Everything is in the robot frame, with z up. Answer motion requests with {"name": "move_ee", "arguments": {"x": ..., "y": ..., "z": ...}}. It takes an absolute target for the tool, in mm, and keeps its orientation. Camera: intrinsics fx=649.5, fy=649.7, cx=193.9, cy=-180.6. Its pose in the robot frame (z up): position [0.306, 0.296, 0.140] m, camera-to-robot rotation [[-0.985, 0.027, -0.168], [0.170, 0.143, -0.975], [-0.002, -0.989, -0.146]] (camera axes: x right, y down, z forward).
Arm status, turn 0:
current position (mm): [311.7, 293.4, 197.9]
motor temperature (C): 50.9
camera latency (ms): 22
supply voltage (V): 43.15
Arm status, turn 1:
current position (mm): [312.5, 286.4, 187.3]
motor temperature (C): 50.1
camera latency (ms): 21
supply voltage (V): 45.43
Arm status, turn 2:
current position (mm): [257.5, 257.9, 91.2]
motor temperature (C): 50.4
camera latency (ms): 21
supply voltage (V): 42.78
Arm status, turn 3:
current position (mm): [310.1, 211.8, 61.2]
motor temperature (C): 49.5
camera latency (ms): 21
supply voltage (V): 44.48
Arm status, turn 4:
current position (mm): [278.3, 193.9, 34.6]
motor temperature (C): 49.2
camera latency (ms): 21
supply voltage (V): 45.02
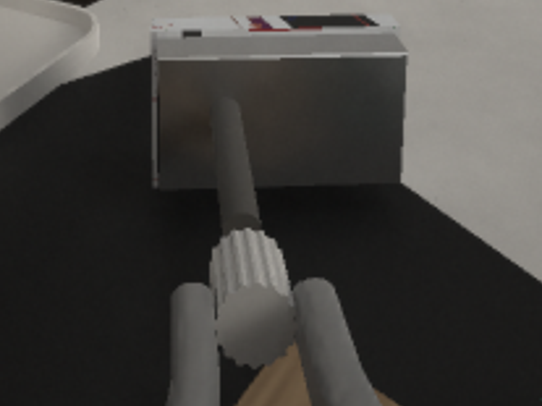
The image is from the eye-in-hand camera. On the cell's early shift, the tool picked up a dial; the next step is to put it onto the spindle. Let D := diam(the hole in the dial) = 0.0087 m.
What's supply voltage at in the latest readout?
45.02 V
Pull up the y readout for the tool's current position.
193.9 mm
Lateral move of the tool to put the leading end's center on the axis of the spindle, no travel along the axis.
{"name": "move_ee", "arguments": {"x": 278.2, "y": 193.9, "z": 34.6}}
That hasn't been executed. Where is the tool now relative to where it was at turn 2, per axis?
[20.8, -64.0, -56.6]
